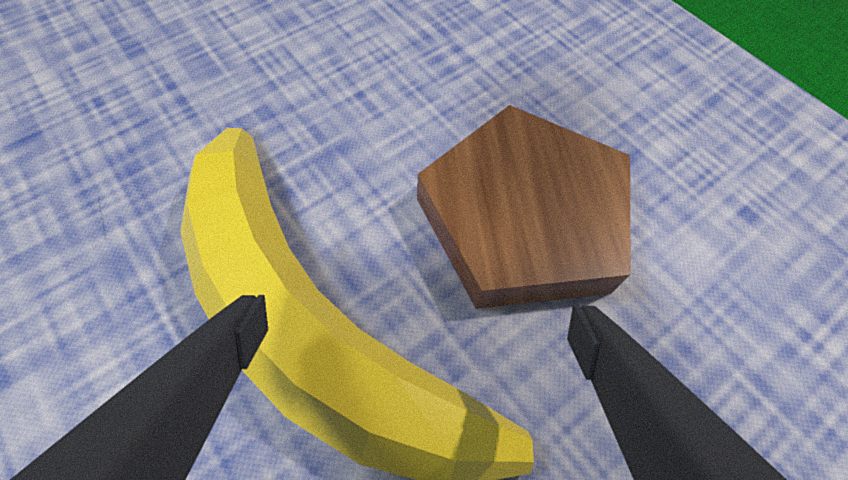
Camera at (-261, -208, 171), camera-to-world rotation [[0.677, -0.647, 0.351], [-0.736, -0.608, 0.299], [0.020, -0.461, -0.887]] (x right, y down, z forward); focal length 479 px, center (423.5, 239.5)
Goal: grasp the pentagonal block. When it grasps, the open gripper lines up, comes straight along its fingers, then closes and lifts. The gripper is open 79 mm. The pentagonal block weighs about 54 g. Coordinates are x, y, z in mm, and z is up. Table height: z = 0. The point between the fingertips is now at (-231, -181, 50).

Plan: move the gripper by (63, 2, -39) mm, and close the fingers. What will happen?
It's held firmly, and lifts cleanly.

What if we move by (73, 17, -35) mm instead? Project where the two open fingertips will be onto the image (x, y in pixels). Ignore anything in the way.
(410, 181) and (612, 188)

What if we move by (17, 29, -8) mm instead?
(257, 220) and (515, 229)

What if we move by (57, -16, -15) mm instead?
(452, 236) and (697, 244)

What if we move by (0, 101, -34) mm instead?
(125, 171) and (329, 178)

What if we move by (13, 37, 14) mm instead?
(205, 171) and (499, 181)

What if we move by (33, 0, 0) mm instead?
(359, 230) and (635, 239)
